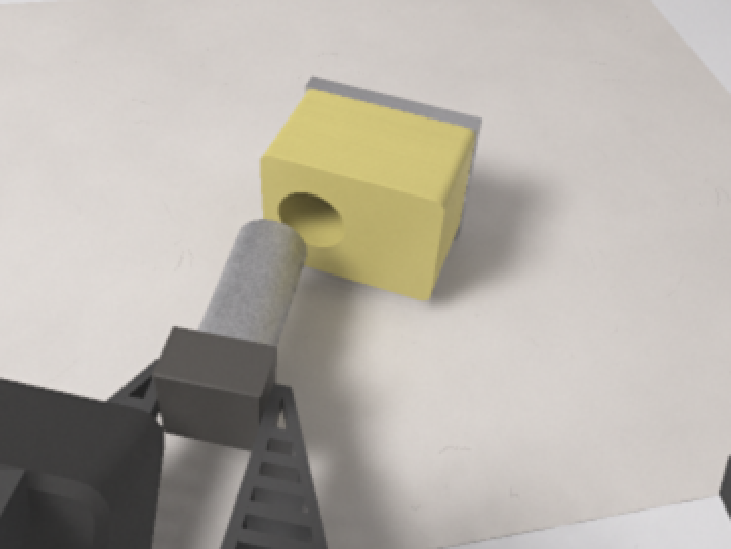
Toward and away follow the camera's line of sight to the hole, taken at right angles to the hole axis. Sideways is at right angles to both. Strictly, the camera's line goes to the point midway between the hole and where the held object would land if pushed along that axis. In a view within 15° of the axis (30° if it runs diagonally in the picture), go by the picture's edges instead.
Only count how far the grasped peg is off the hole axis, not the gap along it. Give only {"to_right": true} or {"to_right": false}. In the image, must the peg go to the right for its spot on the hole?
{"to_right": true}
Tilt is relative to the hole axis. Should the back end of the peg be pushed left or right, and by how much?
Left, 8°
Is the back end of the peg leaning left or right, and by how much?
Right, 8°
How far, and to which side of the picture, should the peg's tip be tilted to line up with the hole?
8° to the right
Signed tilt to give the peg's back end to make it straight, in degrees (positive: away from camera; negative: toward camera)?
+4°
